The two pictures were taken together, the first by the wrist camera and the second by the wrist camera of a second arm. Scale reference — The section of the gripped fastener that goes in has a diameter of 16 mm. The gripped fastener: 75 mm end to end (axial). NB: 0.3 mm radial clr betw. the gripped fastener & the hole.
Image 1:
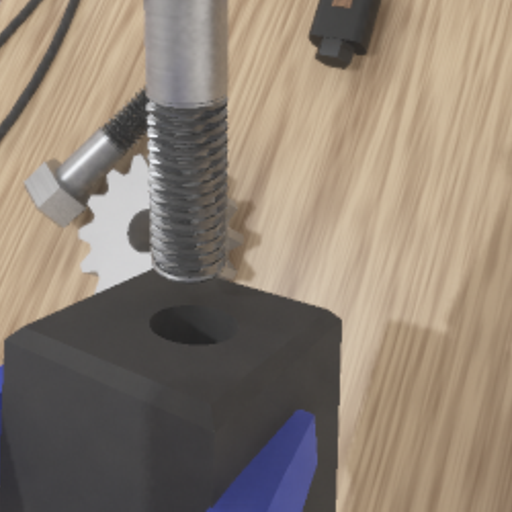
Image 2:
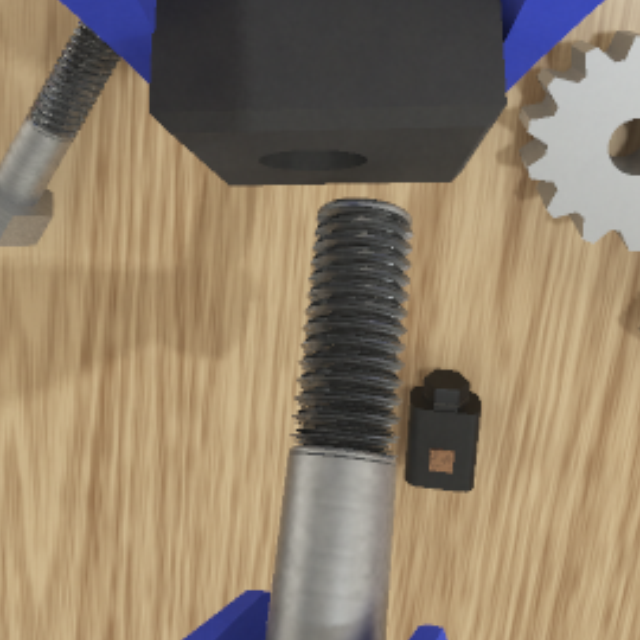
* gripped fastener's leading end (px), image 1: (189, 261)
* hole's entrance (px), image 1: (194, 323)
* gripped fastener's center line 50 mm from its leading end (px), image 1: (186, 22)
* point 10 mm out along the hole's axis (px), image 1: (196, 269)
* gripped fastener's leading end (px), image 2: (365, 214)
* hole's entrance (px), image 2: (313, 161)
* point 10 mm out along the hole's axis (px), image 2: (313, 226)
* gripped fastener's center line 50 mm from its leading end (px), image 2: (332, 565)
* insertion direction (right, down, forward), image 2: [-0.01, -0.98, 0.21]
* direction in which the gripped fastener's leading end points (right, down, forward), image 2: [0.11, -0.90, 0.43]
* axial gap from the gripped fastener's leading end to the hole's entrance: 7.2 mm
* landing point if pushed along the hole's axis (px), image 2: (364, 170)
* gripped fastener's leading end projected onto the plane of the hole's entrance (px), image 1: (188, 297)
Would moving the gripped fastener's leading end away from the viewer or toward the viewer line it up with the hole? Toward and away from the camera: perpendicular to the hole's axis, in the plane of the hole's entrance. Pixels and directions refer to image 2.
toward
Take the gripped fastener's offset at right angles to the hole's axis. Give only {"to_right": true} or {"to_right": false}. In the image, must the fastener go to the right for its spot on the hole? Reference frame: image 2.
{"to_right": false}
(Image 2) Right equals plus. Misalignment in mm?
8.1 mm
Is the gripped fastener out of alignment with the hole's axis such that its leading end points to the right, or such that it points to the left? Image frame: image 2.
right
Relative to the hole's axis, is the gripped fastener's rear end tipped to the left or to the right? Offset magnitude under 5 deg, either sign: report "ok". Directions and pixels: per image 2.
left
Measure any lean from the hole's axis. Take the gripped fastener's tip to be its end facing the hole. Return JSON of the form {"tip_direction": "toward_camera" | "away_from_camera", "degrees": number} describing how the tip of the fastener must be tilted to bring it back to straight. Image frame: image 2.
{"tip_direction": "toward_camera", "degrees": 14}
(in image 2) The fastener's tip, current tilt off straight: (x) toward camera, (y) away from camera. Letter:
y
